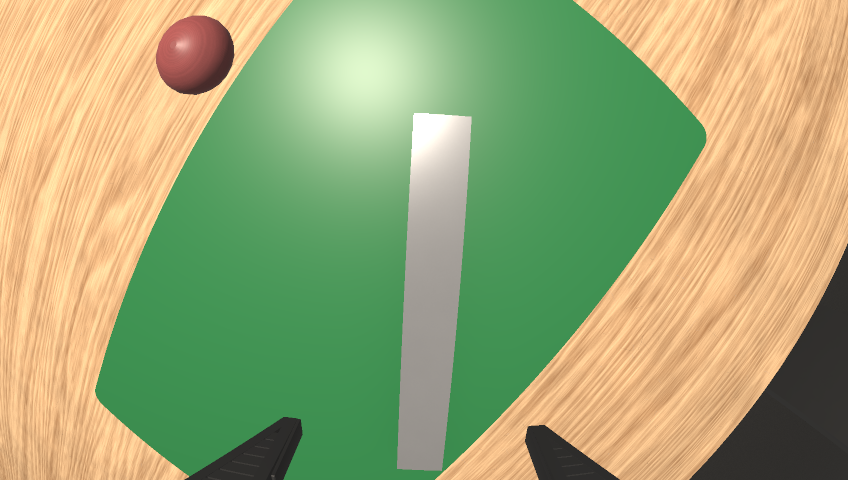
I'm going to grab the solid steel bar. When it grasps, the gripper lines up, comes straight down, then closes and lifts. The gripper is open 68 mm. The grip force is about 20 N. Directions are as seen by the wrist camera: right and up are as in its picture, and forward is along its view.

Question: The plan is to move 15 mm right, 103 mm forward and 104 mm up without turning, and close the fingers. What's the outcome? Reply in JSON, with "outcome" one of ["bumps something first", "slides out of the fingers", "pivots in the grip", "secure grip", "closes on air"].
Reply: {"outcome": "pivots in the grip"}
